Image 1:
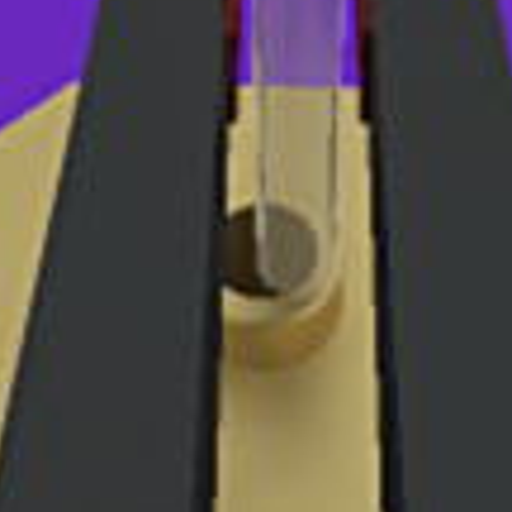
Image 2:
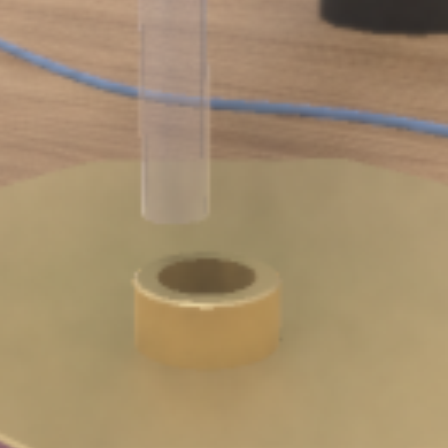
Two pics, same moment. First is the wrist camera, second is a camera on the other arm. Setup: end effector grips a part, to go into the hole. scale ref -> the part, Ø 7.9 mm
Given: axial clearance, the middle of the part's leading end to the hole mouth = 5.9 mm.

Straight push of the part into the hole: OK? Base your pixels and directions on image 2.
No. Move the part 3.7 mm to the right and 5.3 mm nearer to the camera. Then slide it straight in.
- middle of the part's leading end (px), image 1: [297, 261]
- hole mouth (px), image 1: [263, 250]
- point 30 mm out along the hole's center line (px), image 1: [259, 52]
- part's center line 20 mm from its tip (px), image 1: [297, 130]
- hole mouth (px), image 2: [206, 276]
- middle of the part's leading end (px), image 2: [174, 214]
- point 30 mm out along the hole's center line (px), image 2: [206, 22]
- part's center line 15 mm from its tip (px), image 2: [173, 90]
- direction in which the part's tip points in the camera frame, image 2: [0.01, 0.96, 0.27]
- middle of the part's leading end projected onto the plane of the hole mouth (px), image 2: [175, 260]
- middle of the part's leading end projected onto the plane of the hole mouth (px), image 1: [297, 296]

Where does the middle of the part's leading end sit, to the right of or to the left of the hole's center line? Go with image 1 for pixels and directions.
right

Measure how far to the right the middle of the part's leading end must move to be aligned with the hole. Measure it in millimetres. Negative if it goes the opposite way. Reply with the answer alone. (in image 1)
-3.4

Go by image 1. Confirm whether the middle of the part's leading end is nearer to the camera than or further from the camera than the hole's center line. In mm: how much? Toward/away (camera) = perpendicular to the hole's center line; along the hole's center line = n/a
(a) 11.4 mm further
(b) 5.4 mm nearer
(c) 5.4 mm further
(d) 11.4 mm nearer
b

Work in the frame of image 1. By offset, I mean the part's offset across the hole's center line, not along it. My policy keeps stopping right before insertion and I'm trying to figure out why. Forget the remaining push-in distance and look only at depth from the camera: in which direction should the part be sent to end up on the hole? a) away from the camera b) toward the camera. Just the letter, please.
a
